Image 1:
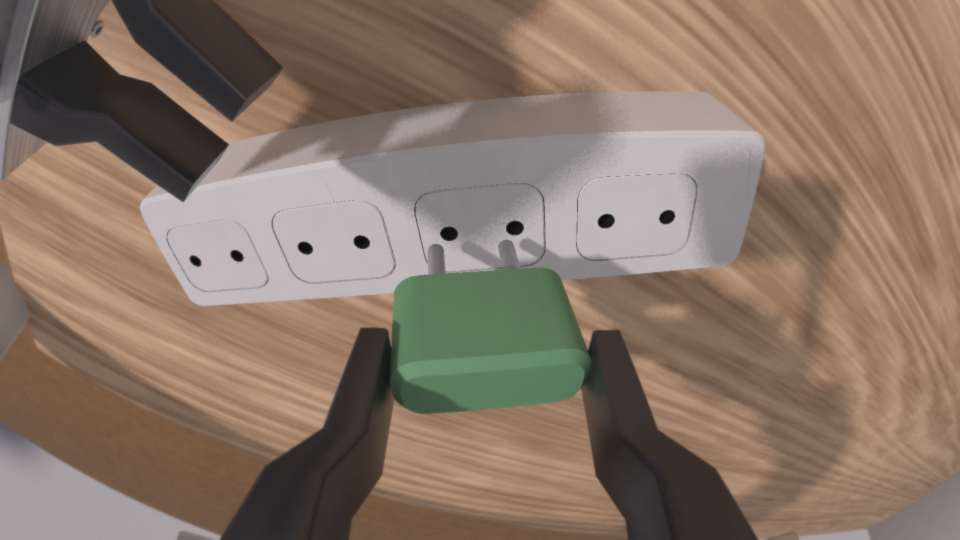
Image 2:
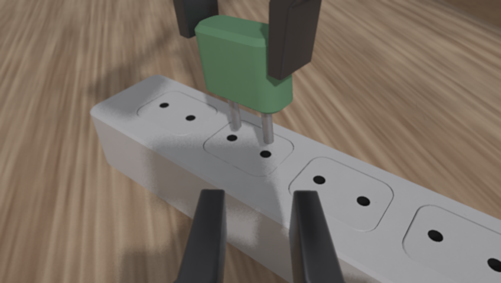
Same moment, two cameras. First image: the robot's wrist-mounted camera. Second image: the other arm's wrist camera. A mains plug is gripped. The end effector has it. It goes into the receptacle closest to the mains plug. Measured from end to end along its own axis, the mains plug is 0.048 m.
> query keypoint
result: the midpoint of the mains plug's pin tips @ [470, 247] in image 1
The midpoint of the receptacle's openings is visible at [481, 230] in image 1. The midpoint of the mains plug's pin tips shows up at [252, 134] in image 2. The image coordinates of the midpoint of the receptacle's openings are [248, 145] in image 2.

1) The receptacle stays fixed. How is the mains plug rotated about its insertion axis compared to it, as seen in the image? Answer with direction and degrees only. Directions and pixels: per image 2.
clockwise 7 degrees
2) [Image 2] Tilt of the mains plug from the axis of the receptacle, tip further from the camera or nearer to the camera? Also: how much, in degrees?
4° nearer
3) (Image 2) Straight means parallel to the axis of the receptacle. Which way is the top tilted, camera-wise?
Away from the camera.
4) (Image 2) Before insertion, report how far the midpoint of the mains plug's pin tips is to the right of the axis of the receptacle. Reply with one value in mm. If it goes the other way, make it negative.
1.7
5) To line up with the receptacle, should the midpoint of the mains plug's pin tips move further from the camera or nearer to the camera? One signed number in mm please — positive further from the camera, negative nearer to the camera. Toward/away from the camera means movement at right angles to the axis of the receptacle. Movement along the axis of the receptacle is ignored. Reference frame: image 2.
2.5
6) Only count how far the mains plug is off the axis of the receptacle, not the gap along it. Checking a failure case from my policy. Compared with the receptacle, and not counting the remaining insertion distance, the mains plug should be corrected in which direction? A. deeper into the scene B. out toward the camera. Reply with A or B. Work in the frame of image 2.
A
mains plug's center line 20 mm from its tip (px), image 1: [478, 296]
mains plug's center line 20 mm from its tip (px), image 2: [247, 93]
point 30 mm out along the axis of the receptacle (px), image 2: [248, 88]
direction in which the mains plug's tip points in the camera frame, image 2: [0.10, 0.80, 0.59]
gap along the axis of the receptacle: 8.6 mm
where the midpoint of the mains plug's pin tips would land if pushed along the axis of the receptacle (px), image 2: [252, 149]
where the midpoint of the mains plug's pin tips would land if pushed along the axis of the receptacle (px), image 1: [471, 229]
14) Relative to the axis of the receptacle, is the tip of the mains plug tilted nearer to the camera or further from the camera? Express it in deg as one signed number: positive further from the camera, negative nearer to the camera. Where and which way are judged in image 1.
1
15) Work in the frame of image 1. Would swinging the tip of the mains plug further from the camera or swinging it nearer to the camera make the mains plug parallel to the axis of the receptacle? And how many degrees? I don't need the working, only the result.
1° nearer
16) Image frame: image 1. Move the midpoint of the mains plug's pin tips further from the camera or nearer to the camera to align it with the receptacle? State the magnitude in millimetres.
0.6 mm further
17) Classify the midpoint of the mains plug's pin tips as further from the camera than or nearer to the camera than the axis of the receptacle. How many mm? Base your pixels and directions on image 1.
0.6 mm nearer
